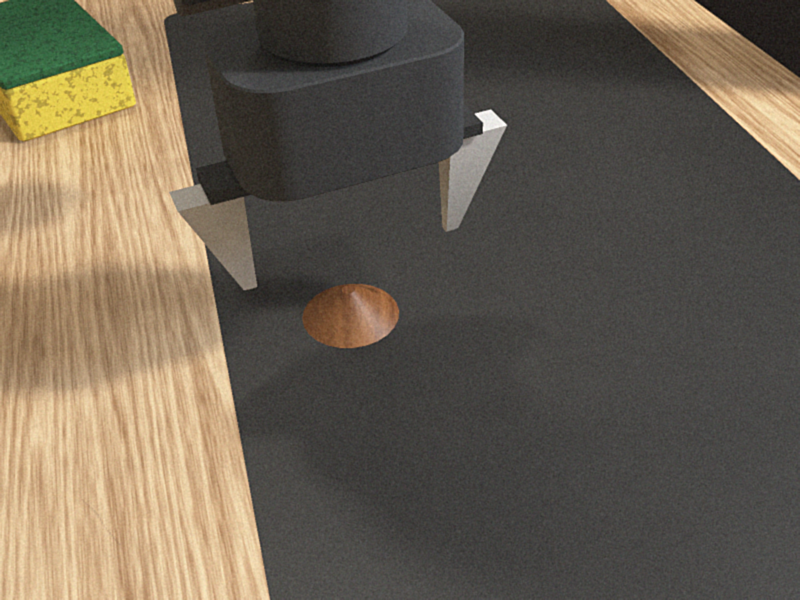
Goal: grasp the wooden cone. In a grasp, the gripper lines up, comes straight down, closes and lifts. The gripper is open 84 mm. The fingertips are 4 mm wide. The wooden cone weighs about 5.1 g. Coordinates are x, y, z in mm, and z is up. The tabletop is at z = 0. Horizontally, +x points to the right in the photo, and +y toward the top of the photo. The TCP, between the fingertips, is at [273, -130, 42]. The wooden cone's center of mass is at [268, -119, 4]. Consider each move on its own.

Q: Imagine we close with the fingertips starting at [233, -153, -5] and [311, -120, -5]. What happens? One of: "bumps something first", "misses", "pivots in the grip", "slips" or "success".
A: bumps something first

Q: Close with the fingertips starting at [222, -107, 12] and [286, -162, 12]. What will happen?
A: The fingers miss it, and close on air.

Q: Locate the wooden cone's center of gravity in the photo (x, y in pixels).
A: [350, 307]
